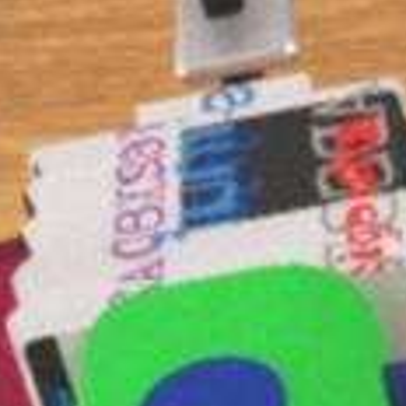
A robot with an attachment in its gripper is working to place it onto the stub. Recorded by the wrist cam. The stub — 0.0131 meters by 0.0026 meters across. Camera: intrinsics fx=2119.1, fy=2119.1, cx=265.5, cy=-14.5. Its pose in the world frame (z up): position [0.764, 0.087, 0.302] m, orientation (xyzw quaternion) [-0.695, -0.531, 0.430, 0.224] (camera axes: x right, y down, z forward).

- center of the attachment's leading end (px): [228, 117]
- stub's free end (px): [237, 67]
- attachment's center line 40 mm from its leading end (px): [236, 370]
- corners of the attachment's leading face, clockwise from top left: [135, 105], [307, 70], [321, 128], [151, 162]
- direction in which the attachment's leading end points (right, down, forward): [-0.03, -0.47, 0.88]
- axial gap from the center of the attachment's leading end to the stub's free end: 9.5 mm
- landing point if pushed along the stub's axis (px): [227, 69]
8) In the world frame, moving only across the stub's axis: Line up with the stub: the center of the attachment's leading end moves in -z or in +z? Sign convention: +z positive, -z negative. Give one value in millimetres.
-0.2
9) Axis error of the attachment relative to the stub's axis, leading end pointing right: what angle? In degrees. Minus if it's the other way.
0
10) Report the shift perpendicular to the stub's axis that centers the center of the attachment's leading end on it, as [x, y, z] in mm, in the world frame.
[0.0, 1.1, -0.2]
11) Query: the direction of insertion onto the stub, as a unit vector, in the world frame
[-1.00, 0.00, -0.09]
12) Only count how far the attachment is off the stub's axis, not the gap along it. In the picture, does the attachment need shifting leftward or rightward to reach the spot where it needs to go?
It needs shifting rightward.
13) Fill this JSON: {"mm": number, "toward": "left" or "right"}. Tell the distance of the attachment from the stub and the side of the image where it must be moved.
{"mm": 1.1, "toward": "right"}
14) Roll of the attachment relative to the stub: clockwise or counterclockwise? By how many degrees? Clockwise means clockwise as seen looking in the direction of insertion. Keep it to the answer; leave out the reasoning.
0°
